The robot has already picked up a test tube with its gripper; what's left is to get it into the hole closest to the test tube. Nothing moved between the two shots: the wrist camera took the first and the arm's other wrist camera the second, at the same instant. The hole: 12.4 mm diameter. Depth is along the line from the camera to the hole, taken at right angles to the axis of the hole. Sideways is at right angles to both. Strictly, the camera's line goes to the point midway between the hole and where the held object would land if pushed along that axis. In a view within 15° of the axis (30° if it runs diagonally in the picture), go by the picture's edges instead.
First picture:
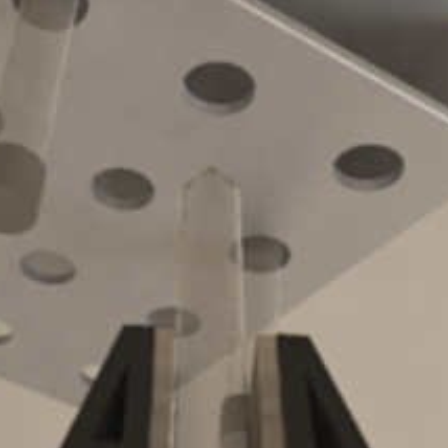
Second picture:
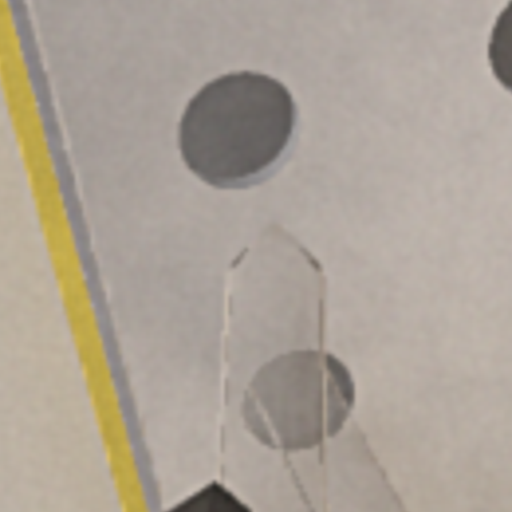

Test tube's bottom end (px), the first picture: (209, 171)
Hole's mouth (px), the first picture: (218, 89)
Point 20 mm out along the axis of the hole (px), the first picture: (209, 179)
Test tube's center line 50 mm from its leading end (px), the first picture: (211, 391)
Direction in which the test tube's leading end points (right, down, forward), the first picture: [0.09, -0.64, 0.76]
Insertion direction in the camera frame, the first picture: [0.14, -0.83, 0.54]
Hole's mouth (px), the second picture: (240, 131)
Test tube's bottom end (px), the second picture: (275, 232)
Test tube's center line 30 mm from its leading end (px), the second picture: (272, 446)
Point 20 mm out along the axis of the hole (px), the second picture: (291, 216)
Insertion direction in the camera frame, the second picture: [-0.22, -0.50, 0.84]
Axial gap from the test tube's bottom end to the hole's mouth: 20.1 mm
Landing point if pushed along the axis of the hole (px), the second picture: (225, 146)
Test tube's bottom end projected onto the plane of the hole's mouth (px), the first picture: (219, 80)
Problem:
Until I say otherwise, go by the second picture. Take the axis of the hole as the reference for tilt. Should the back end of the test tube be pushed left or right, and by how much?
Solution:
Right, 17°
